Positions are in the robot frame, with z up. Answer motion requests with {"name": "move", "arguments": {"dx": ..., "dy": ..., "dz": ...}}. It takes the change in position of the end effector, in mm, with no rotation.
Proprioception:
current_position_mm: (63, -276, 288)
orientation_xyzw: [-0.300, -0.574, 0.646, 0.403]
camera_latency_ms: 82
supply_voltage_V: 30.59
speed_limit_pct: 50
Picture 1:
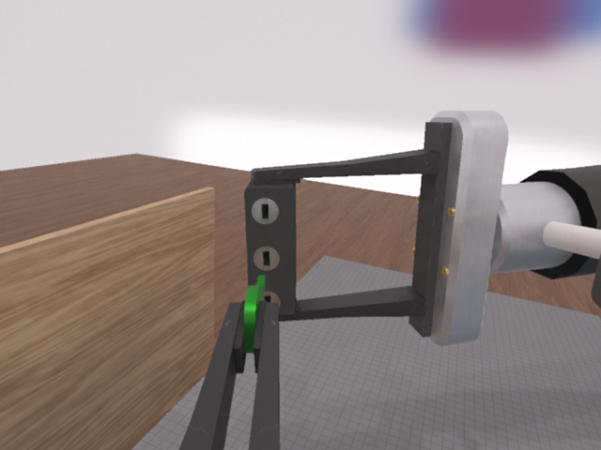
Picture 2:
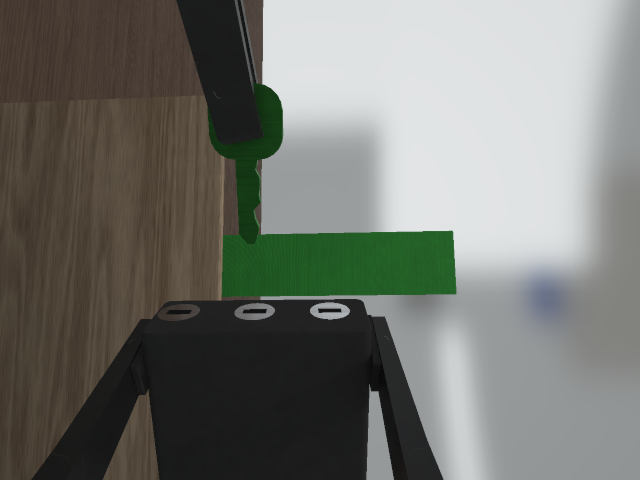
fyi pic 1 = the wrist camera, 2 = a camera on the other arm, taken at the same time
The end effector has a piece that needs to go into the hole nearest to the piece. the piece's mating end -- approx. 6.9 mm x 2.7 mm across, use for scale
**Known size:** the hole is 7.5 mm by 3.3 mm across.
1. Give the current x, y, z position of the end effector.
(63, -276, 288)
